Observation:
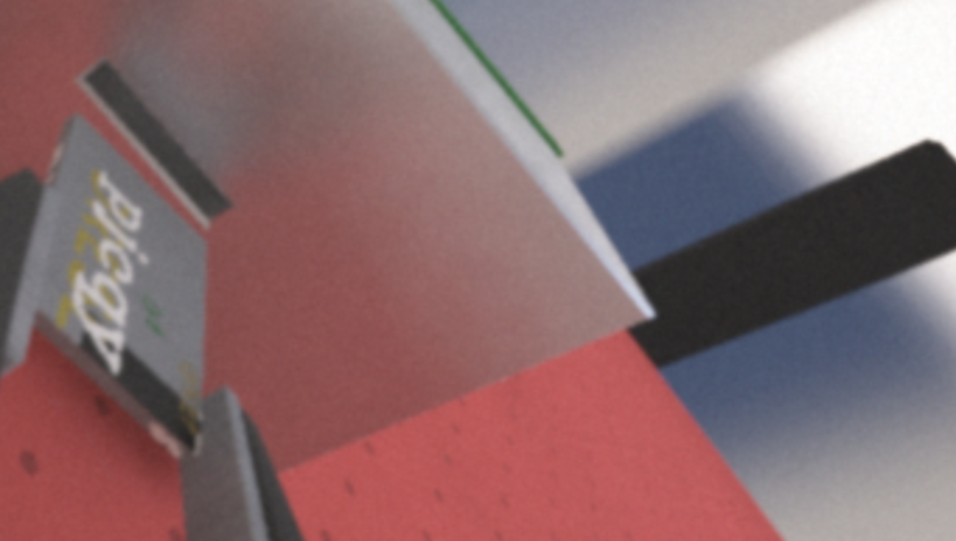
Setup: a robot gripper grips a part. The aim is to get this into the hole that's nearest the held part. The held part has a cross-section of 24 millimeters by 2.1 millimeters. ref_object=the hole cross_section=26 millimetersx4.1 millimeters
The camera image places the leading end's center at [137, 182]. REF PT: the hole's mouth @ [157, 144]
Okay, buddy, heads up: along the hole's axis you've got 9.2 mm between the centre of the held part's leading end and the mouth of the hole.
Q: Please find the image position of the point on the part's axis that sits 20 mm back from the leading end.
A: [119, 291]
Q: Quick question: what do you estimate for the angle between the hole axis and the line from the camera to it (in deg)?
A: 26
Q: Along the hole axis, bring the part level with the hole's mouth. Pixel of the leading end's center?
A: [149, 150]
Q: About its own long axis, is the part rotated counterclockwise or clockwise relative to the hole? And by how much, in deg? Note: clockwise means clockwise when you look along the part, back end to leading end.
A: 1° clockwise
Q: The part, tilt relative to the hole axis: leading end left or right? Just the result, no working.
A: Left
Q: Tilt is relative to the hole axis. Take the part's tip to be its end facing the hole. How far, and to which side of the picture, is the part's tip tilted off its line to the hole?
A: 6° to the left
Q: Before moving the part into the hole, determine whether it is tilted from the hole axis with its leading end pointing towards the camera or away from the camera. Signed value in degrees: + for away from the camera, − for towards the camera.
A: -5
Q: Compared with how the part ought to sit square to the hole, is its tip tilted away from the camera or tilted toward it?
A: Toward it
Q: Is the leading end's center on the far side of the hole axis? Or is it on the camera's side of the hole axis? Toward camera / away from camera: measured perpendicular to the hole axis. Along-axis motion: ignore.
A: Far side
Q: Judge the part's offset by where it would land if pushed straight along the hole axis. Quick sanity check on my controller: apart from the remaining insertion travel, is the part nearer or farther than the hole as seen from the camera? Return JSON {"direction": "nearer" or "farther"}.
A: {"direction": "farther"}
